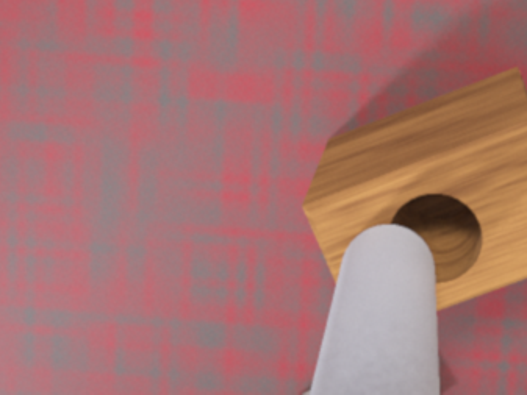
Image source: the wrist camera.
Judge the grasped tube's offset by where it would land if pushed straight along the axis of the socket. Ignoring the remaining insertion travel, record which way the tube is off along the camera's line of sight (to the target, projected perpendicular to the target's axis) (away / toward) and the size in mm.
Away, 6 mm
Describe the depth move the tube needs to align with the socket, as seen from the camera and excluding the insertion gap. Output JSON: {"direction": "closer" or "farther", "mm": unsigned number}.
{"direction": "closer", "mm": 6}
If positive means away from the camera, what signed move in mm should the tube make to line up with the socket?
-6 mm
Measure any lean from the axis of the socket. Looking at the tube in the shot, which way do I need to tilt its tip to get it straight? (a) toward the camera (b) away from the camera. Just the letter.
a
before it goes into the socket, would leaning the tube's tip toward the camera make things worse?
no
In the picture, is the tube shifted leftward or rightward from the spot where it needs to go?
It's shifted leftward.
